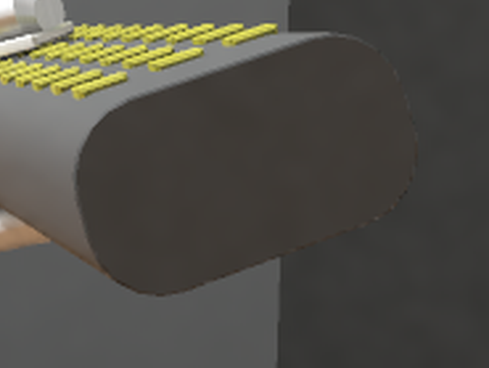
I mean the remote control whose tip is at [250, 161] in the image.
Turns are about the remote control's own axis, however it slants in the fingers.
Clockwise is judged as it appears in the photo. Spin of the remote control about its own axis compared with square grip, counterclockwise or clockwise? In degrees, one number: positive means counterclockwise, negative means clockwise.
1.7
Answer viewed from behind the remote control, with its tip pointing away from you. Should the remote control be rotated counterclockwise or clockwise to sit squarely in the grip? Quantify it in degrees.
counterclockwise, 1.7°
